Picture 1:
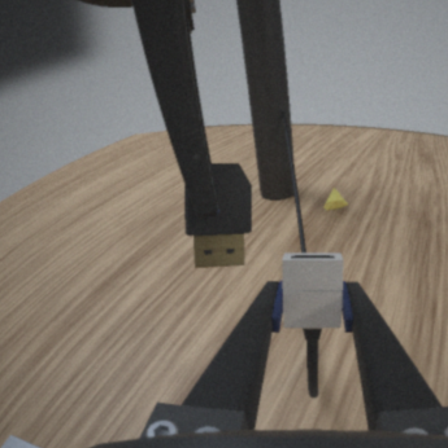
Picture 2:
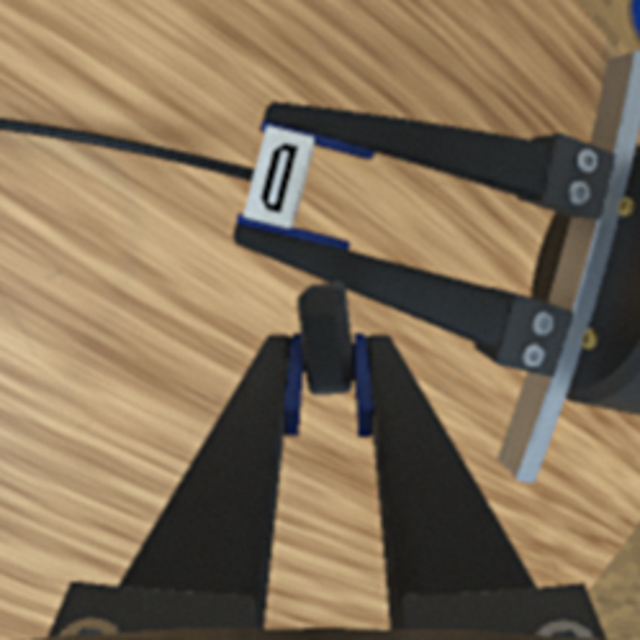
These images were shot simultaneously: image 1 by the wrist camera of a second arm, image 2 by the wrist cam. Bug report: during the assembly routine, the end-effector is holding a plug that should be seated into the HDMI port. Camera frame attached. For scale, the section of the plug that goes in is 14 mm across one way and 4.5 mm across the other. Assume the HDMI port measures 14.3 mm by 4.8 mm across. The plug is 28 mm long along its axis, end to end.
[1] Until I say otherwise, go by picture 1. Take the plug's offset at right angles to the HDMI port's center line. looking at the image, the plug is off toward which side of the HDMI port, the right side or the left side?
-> the left side

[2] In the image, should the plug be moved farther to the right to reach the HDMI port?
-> Yes

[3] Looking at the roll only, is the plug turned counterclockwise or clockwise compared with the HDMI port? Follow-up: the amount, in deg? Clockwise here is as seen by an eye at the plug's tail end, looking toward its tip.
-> 22° counterclockwise

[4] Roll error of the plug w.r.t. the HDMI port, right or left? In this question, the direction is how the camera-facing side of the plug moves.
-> right

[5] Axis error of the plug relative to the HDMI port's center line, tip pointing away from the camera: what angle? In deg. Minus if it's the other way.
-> -4

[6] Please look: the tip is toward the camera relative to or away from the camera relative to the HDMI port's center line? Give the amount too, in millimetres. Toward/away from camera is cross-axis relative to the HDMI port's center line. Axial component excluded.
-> 15 mm toward

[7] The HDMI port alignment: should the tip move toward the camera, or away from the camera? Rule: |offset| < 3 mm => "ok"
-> away
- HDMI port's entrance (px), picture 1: (312, 256)
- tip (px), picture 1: (219, 265)
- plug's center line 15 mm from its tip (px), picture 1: (217, 212)
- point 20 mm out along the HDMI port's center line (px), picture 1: (312, 195)
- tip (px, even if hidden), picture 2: (332, 323)
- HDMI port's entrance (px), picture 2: (278, 176)
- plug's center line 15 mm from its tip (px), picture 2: (327, 335)
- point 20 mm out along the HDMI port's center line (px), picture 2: (270, 171)
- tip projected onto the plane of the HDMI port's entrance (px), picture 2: (332, 321)
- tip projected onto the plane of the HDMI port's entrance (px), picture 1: (219, 271)
